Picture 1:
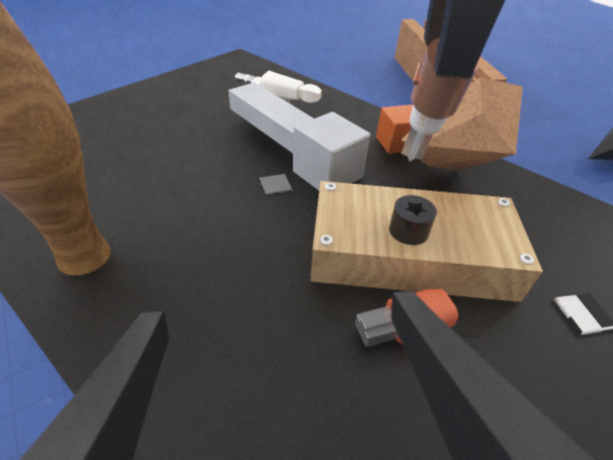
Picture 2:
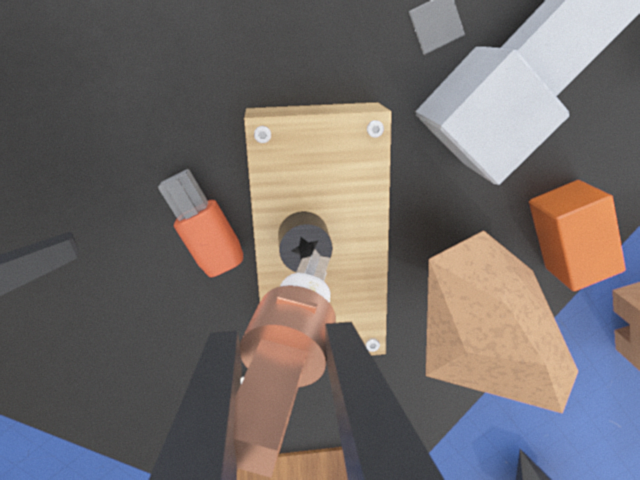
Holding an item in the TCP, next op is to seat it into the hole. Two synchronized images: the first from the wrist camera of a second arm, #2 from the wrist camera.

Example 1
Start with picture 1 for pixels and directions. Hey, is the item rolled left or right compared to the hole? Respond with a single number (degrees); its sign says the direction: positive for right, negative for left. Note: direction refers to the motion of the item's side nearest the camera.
-13

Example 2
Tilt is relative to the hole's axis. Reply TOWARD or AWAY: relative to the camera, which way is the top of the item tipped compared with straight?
TOWARD

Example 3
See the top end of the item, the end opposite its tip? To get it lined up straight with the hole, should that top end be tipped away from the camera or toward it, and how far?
Away from the camera, 14 degrees.

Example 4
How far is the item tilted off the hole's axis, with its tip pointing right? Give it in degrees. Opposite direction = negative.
-6

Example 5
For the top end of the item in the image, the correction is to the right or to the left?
left
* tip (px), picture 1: [412, 154]
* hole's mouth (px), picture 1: [415, 208]
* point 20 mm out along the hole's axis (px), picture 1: [427, 170]
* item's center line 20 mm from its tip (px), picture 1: [428, 115]
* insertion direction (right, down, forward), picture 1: [-0.05, 0.71, 0.70]
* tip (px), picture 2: [316, 262]
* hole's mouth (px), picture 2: [306, 249]
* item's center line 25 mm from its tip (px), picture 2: [299, 309]
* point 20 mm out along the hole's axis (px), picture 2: [311, 275]
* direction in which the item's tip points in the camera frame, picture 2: [0.16, -0.42, 0.89]
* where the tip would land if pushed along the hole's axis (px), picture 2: [309, 229]
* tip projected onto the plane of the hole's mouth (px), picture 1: [398, 204]
